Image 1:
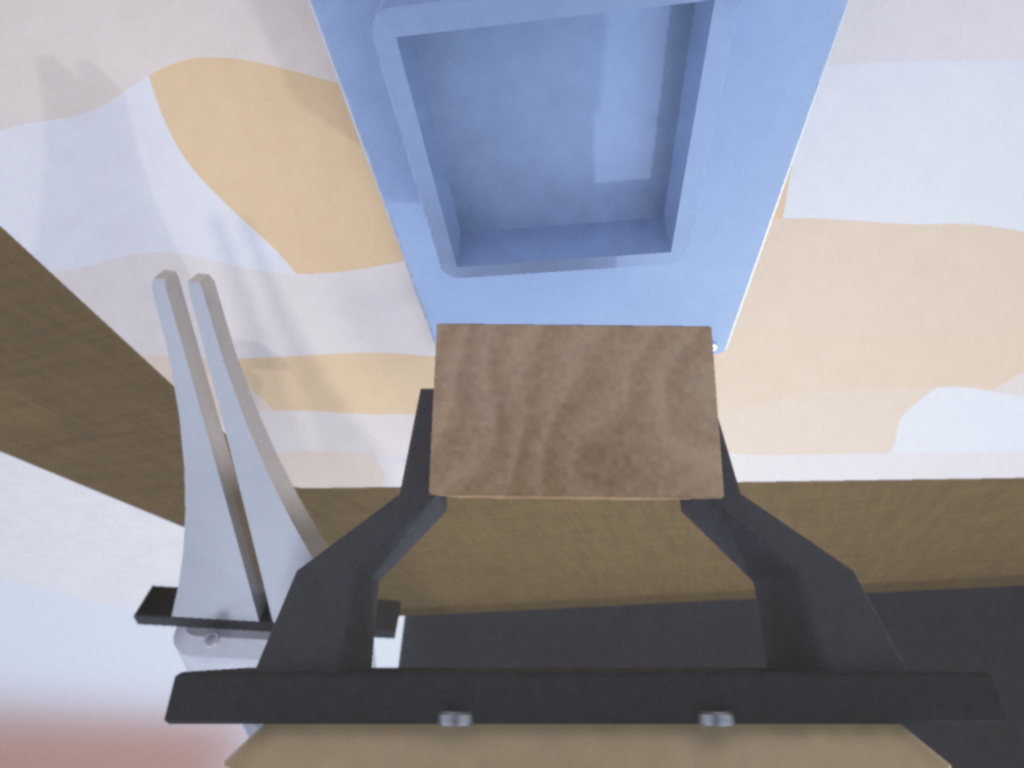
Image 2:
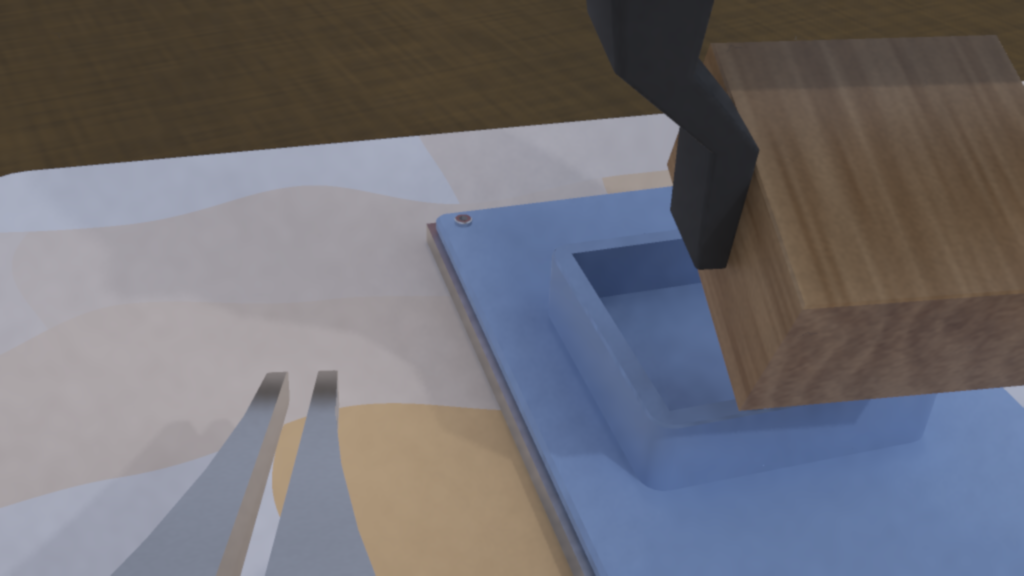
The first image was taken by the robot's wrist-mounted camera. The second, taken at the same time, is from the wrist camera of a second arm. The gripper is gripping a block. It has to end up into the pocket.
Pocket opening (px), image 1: (557, 163)
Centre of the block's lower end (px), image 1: (561, 360)
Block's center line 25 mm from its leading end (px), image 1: (563, 489)
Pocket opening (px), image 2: (736, 306)
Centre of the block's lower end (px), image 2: (837, 270)
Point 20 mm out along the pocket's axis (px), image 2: (754, 212)
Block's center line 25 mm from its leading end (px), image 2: (905, 163)
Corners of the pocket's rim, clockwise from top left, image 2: (571, 253), (788, 224), (922, 365), (669, 410)
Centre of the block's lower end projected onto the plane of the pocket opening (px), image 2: (804, 399)
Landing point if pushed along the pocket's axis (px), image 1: (558, 269)
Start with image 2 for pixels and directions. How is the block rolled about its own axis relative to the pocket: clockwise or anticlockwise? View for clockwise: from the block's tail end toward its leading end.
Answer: Clockwise
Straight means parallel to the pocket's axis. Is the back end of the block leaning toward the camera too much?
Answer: Yes
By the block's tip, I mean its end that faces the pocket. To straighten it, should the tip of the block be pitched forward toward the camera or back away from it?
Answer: The tip should be pitched forward toward the camera.
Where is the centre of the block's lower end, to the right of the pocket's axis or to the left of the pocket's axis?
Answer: Right
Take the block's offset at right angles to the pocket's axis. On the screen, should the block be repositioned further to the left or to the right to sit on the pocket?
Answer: It should be repositioned further to the left.
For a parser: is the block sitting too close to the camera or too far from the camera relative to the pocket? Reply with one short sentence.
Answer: It is too close to the camera.
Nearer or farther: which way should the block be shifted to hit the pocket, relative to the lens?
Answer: Farther
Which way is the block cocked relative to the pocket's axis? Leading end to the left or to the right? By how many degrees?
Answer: Left, 11 degrees
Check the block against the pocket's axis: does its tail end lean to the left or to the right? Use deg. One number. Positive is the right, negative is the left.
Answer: 11
